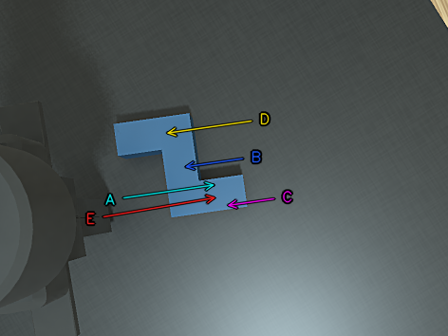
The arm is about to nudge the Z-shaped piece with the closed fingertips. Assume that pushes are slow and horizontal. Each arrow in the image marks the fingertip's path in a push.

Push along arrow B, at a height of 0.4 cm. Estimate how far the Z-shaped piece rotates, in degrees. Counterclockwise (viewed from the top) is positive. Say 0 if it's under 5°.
0

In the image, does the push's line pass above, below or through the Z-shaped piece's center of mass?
Through it

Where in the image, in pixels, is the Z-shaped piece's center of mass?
[182, 166]

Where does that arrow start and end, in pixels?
From [242, 158] to [186, 166]
